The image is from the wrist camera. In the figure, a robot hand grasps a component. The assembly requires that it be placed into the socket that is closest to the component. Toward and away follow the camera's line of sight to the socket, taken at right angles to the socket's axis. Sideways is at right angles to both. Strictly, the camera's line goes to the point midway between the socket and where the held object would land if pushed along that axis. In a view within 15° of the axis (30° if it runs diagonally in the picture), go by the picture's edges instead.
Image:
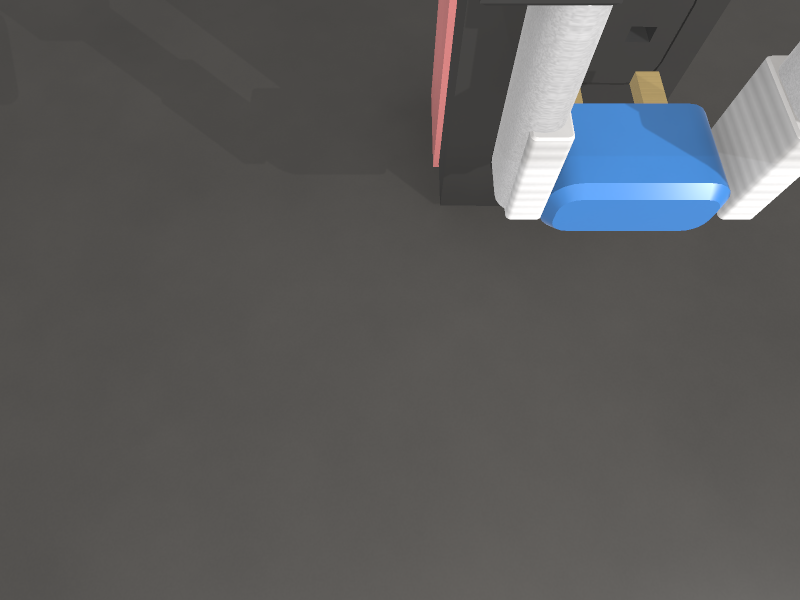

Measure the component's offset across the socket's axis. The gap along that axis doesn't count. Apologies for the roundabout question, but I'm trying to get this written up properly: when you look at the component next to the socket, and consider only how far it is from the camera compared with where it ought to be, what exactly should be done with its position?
Move it closer to the camera
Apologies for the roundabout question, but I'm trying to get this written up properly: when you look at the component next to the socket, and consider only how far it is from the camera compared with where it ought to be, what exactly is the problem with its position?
It's too far from the camera
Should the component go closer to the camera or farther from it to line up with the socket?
Closer
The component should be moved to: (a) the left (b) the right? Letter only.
b
